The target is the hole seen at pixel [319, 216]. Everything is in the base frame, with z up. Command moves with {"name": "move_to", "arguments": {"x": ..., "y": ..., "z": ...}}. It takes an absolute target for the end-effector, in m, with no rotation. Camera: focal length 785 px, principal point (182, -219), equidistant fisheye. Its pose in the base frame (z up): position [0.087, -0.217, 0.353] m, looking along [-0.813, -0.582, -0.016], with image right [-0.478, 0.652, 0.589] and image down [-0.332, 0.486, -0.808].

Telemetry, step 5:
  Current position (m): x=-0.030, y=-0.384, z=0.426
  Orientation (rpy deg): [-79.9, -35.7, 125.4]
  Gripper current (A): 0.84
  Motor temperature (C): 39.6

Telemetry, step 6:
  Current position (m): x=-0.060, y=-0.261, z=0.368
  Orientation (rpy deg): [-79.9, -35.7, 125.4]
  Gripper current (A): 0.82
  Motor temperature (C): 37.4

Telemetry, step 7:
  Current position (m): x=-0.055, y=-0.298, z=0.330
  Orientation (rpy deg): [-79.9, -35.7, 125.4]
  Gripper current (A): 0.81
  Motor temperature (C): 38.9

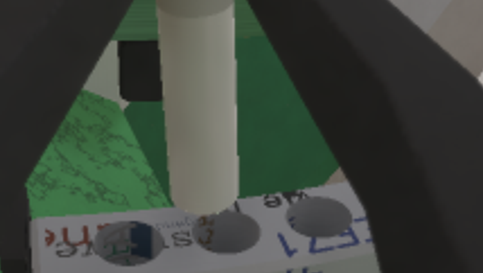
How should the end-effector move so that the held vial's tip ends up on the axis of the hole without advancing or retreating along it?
{"name": "move_to", "arguments": {"x": -0.069, "y": -0.280, "z": 0.347}}
